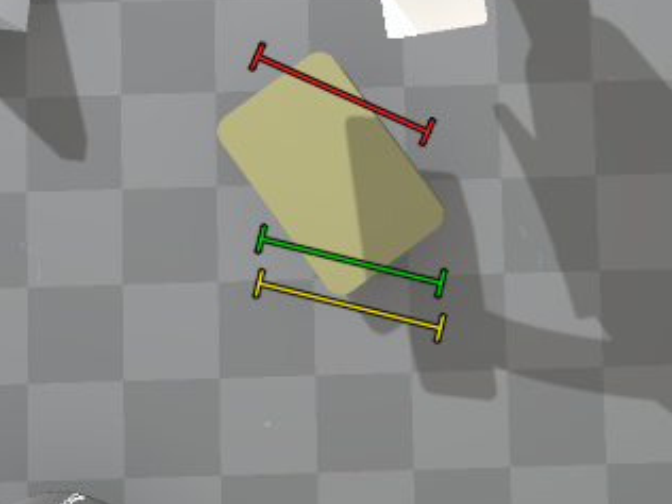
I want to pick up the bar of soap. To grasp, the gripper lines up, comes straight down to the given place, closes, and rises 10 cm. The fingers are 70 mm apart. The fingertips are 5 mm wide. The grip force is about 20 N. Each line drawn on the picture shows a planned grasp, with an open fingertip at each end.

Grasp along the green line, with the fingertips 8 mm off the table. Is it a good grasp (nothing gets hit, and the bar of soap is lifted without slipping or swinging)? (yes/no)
no
